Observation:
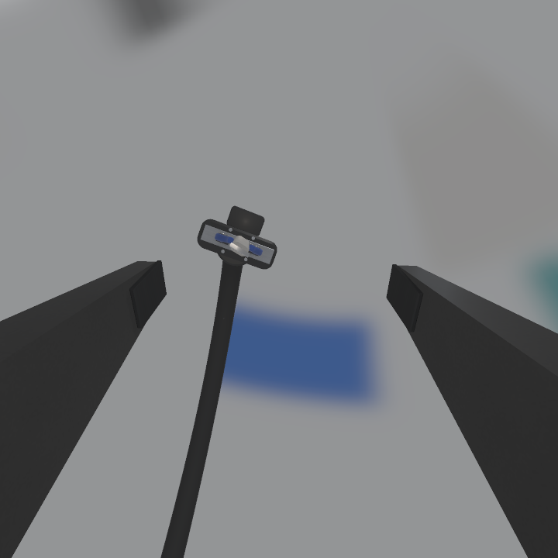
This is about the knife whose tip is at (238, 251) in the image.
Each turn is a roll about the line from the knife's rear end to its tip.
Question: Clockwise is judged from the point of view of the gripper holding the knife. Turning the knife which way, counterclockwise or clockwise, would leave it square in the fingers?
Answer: clockwise
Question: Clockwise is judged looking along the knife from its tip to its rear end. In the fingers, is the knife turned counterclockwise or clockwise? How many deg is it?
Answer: 11° clockwise
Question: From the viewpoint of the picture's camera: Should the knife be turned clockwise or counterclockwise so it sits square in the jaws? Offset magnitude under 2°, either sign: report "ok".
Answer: counterclockwise
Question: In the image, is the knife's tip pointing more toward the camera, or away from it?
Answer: toward
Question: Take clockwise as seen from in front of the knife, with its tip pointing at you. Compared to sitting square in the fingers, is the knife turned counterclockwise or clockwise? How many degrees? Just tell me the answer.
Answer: 11° clockwise
